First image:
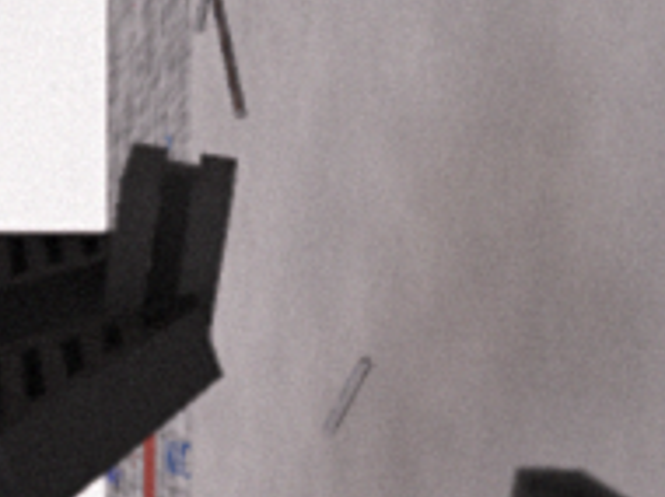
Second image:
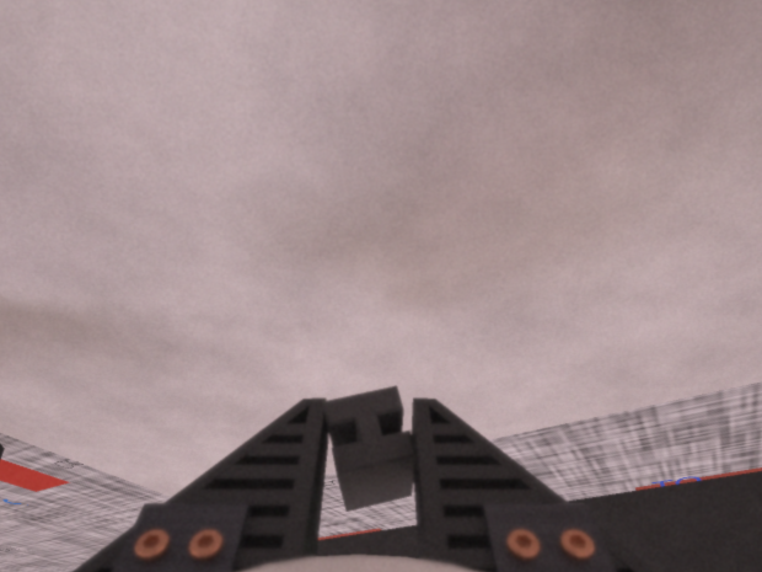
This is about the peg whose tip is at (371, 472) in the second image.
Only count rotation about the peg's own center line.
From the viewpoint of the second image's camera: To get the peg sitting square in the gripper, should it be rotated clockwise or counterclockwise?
Clockwise
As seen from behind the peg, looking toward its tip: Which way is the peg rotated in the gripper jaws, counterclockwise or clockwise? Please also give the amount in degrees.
Counterclockwise, 13 deg
